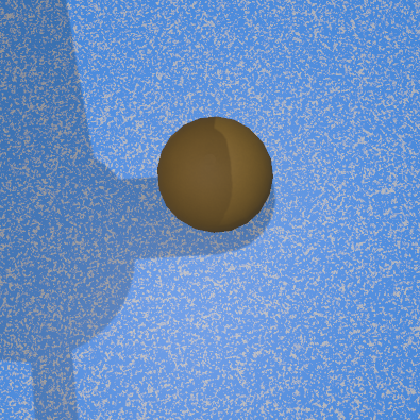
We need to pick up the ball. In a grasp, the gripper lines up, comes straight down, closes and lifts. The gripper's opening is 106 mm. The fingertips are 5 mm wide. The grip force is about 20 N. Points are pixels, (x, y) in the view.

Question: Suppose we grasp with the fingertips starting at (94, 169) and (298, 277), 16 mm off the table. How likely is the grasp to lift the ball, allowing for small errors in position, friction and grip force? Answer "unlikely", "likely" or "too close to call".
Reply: too close to call
